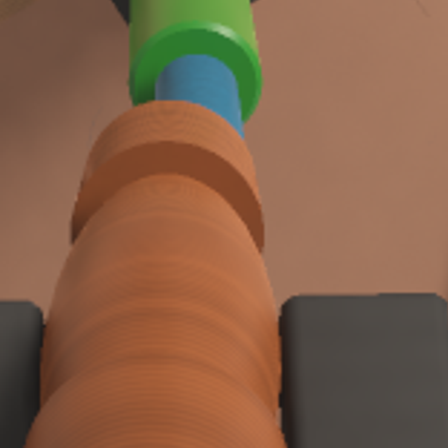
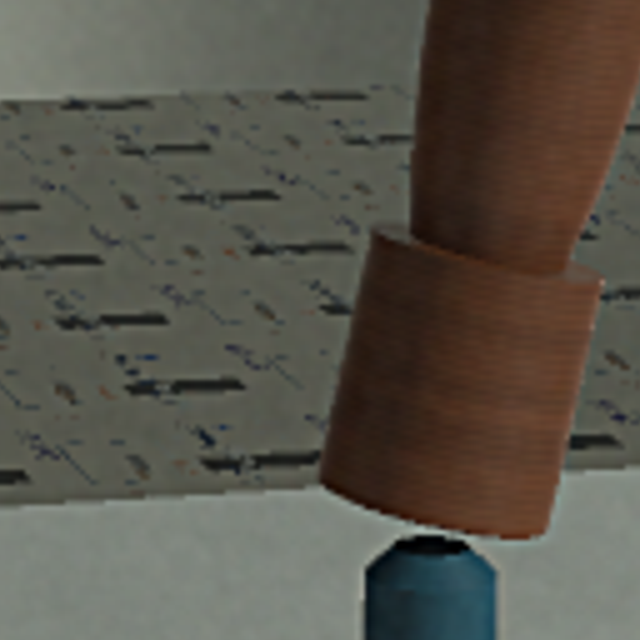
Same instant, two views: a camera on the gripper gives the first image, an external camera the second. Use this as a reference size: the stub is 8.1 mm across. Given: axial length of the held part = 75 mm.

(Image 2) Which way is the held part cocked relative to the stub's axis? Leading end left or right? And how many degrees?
left, 11°

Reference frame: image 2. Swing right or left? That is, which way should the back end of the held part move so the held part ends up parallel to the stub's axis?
left

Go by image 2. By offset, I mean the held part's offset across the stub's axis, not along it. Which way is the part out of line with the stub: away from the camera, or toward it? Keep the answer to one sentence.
It is out of line away from the camera.

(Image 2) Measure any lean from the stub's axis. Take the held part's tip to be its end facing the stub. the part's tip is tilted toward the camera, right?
yes

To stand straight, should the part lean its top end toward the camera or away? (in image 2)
toward

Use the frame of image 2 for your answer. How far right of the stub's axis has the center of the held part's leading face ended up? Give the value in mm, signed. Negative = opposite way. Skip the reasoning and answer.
-0.1

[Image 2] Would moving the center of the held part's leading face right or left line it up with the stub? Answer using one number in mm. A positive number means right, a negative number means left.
0.1

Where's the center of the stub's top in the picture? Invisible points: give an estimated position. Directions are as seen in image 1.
(202, 183)

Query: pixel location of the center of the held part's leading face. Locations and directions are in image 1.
(169, 183)

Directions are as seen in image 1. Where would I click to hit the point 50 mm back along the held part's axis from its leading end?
(158, 408)

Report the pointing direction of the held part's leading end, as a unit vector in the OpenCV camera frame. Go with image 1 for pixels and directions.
[0.02, -0.25, 0.97]

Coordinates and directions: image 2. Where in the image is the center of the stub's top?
(431, 545)

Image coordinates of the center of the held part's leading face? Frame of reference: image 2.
(430, 506)

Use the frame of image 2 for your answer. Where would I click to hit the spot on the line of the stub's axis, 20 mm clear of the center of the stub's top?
(436, 223)

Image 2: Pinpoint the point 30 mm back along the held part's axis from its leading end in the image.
(537, 30)

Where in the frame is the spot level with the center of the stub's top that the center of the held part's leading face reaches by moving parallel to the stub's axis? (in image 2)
(430, 532)

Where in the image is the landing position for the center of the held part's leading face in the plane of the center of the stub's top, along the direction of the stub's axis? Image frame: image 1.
(169, 175)
